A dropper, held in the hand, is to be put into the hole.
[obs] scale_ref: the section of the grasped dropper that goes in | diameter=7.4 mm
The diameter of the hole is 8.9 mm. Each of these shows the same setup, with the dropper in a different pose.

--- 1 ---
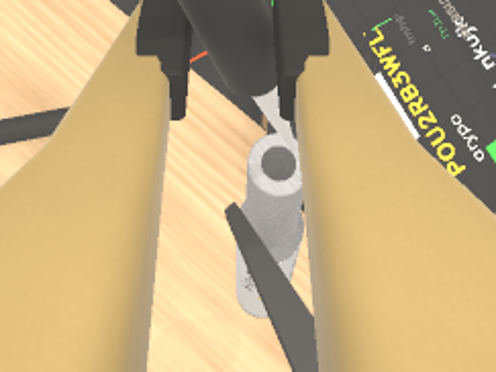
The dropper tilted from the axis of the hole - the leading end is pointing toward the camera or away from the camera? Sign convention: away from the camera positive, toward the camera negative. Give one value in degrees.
3

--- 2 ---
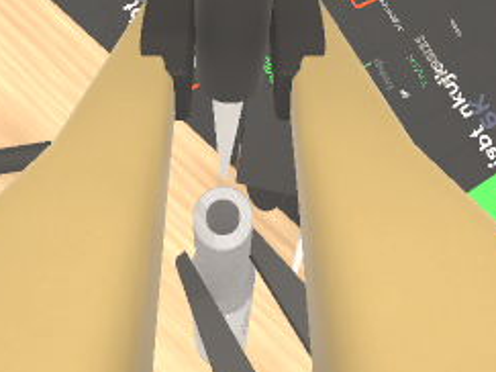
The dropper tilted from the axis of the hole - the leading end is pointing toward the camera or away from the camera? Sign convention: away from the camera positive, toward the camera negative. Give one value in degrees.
-3

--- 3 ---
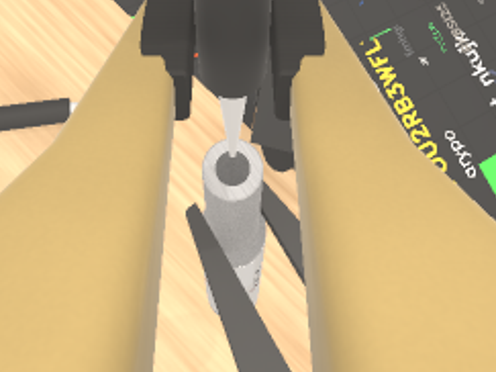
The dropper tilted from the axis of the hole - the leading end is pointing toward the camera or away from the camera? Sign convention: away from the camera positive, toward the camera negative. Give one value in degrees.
0

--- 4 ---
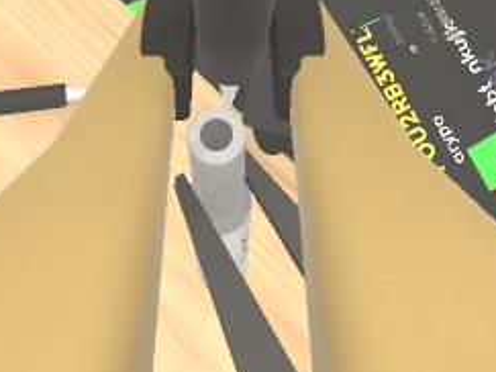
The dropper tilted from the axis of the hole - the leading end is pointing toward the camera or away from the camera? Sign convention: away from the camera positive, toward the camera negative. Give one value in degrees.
12

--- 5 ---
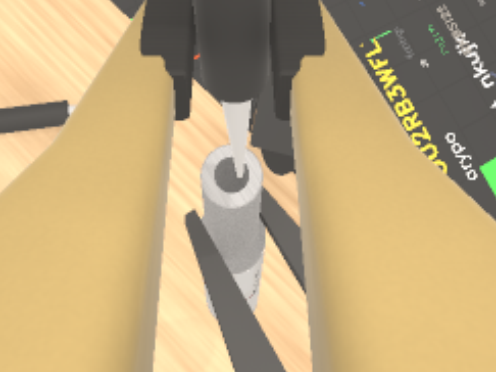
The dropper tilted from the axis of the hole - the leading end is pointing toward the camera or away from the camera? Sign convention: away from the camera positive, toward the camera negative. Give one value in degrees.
-5

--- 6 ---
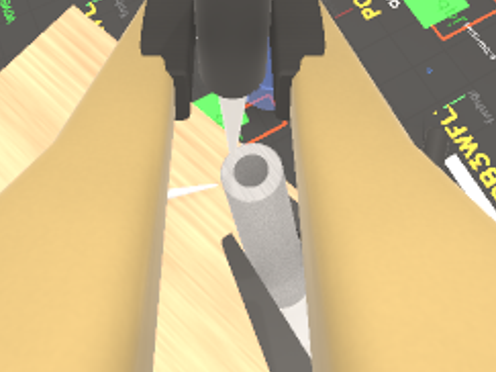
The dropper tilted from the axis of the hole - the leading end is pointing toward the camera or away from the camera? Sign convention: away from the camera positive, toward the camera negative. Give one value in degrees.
13

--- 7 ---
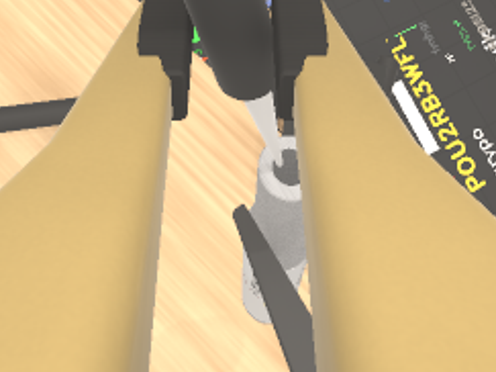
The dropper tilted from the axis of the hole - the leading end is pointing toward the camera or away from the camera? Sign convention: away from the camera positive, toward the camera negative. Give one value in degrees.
0

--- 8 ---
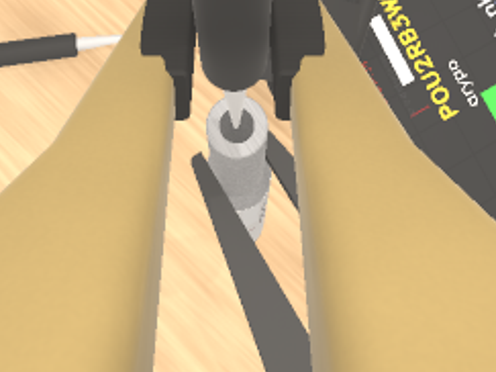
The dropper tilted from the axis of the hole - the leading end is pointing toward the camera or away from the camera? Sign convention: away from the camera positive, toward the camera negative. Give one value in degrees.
0
